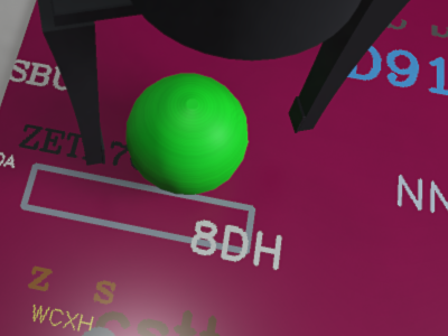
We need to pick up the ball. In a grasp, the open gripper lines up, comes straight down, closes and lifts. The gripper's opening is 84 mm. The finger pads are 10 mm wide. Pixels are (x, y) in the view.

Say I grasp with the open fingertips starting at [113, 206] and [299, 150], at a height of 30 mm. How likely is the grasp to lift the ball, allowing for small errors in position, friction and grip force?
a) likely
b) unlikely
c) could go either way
c
